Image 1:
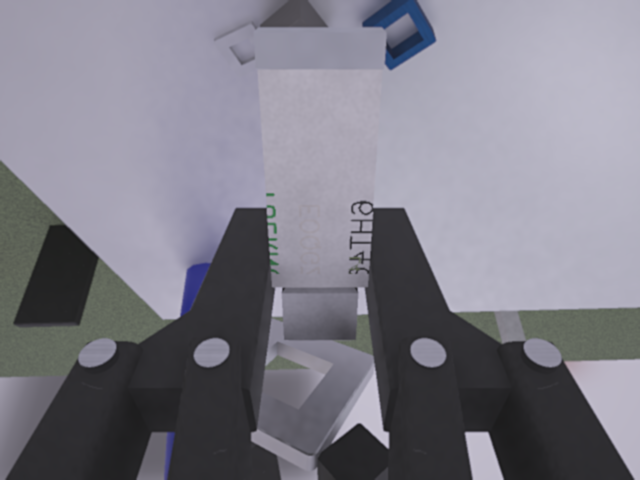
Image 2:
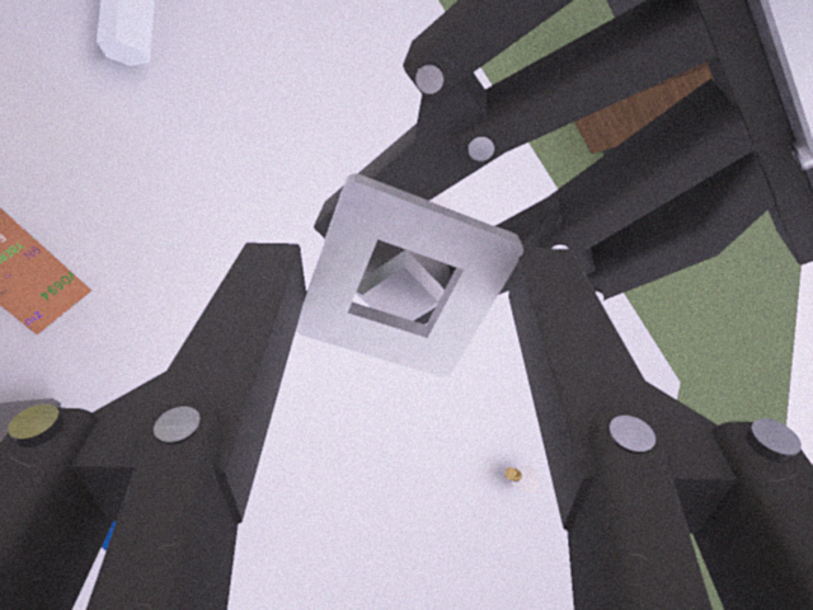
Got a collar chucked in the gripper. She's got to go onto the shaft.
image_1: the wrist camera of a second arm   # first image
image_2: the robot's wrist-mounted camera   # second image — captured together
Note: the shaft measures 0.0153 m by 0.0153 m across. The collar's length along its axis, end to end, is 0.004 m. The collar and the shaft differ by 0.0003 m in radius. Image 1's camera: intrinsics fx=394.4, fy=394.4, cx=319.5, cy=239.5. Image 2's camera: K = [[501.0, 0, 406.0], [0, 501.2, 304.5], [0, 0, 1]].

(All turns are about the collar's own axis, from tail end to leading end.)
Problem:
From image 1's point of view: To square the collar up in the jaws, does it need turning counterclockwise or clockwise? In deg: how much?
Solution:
Clockwise, 21°

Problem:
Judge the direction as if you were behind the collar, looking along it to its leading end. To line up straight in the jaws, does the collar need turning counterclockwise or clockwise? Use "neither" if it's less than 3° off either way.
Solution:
Counterclockwise

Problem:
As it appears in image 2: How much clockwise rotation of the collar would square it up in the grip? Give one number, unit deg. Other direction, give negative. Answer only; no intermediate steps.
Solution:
-21

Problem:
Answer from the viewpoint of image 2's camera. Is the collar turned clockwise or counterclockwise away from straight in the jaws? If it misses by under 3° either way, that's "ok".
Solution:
Clockwise
